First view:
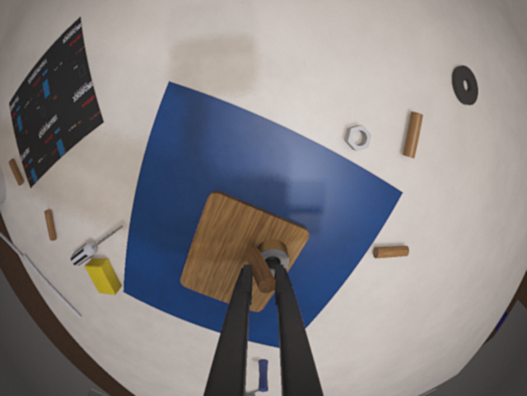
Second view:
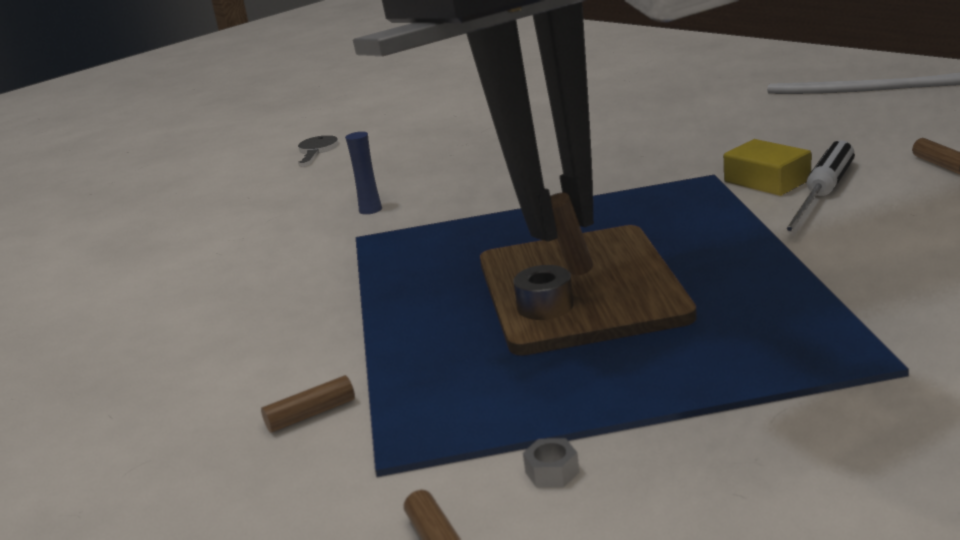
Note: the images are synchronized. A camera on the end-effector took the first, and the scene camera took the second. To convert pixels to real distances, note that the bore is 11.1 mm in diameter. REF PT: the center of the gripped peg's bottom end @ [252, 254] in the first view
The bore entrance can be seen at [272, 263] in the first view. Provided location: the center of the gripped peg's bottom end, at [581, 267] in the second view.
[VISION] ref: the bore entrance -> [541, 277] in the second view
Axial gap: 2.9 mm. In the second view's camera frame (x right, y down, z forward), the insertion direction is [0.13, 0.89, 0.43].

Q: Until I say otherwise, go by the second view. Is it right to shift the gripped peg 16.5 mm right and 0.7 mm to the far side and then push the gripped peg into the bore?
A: No. That move goes the wrong way. Tilt the gripped peg's back end 12° right and 11° to the far side, pivoting on its tip. Shift the gripped peg 16.5 mm left and 0.7 mm to the far side. Then push it straight in.
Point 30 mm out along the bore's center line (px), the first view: [274, 292]
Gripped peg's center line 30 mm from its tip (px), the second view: [560, 209]
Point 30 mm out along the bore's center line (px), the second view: [534, 210]
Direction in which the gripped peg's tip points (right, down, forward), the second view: [0.33, 0.76, 0.56]
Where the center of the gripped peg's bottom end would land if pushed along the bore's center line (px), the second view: [581, 273]
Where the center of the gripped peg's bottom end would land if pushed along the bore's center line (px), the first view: [252, 251]
